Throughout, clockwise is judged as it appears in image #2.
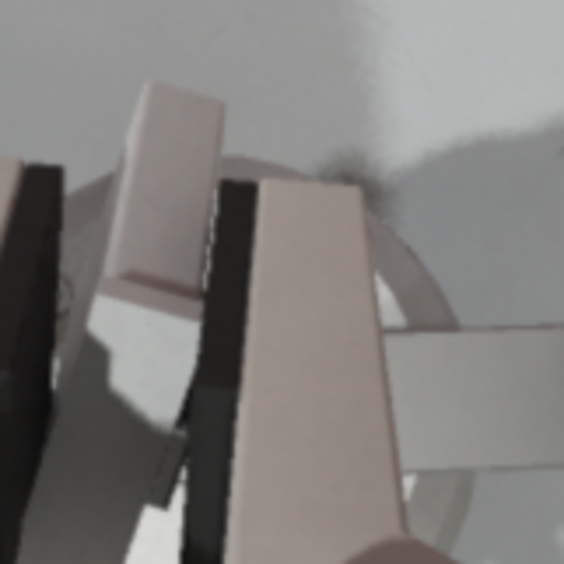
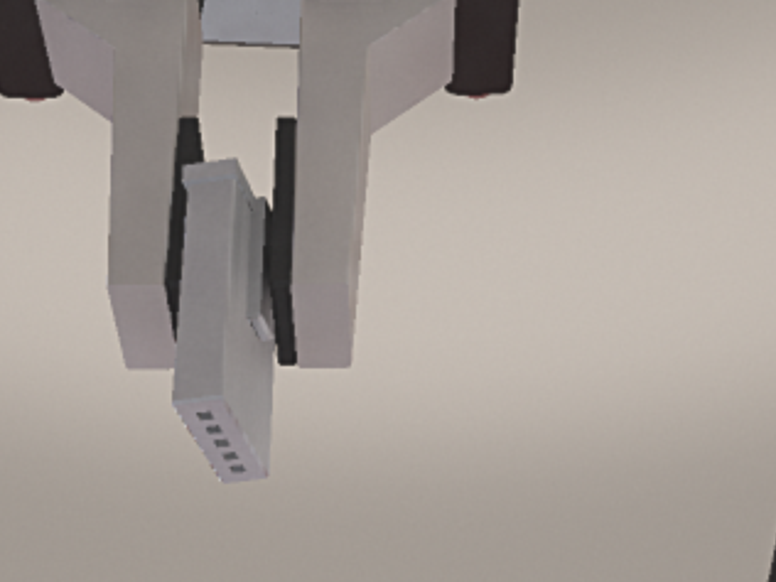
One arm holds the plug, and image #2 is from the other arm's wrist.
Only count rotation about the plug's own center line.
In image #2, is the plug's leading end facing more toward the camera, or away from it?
Toward
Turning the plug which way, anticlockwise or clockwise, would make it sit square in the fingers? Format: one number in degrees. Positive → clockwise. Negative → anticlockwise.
13
